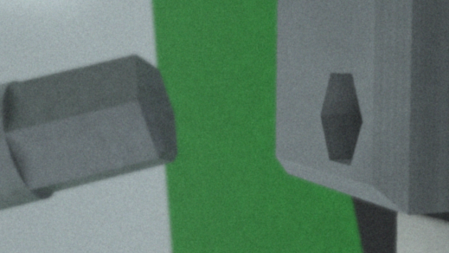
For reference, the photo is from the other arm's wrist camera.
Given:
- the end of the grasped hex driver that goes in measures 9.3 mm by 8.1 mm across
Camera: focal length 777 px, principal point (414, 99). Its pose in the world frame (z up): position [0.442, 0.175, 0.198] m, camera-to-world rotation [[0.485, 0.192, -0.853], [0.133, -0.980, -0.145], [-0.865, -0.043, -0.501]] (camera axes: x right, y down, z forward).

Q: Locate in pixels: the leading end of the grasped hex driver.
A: (162, 107)

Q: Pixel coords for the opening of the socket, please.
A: (340, 118)

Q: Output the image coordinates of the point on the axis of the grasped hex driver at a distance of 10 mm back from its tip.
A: (32, 139)

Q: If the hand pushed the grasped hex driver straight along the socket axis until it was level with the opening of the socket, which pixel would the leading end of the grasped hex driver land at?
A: (369, 106)

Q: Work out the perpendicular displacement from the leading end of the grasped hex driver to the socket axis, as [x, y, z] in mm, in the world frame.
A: [-6.0, -2.3, -0.1]

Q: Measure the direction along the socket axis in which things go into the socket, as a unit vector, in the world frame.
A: [0.00, 0.05, -1.00]

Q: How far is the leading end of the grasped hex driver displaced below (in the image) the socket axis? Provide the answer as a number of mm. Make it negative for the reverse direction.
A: -1.0

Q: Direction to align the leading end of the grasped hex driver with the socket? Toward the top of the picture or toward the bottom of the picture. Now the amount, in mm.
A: down, 1.0 mm

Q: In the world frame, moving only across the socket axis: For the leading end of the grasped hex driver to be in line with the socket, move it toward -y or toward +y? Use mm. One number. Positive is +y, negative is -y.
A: -2.3

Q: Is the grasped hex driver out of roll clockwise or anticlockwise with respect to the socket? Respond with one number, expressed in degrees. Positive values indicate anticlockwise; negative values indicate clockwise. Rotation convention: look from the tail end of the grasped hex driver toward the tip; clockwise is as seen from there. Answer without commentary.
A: +13.9

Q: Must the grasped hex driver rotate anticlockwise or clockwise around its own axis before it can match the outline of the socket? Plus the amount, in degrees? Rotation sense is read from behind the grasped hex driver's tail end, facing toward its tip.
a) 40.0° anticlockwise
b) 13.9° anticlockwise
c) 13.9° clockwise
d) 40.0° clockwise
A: c

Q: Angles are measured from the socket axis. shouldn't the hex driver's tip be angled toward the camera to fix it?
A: no

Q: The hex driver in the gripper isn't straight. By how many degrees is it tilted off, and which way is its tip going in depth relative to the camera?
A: 23.9°, tip toward the camera

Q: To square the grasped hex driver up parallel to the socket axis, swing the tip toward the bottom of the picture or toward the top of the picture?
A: down

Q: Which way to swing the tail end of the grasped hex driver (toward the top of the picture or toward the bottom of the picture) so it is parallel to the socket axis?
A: up

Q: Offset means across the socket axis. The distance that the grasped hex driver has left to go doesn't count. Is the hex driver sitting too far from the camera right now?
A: No

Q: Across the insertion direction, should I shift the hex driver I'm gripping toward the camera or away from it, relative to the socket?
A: I should shift it away from the camera.
